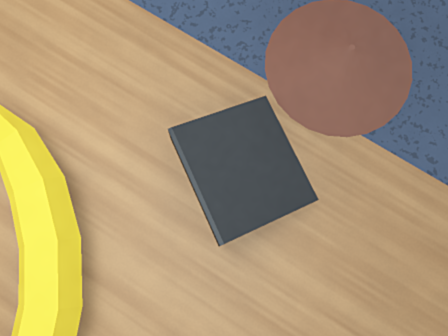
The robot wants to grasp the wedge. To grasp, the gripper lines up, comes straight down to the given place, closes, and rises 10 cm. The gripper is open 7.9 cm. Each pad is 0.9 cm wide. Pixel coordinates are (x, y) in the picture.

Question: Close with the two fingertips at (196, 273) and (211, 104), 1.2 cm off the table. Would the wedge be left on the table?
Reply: Yes
